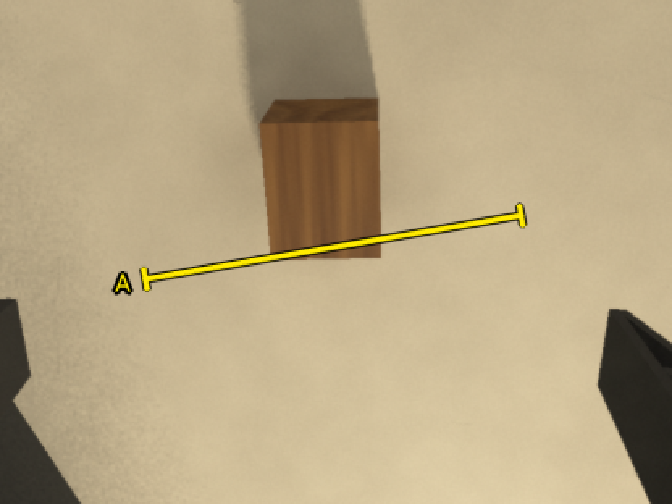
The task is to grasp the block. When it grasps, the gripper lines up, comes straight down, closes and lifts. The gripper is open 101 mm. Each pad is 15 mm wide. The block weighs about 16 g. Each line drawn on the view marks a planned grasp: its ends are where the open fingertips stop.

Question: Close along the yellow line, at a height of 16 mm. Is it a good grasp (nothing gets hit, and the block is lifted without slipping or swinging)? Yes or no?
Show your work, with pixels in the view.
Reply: Open fingertips: (145, 279) and (521, 215)
Way in: clear.
The fingers overlap it by 12 mm from their tips.
Width at the pads: 27 mm
Once gripped, the pads press on it about 5° from head-on.
Weight: about 16 g
Center of mass: (326, 176), 16 mm horizontally from the middle of where it's gripped
The pads can hold that.
Answer: Yes
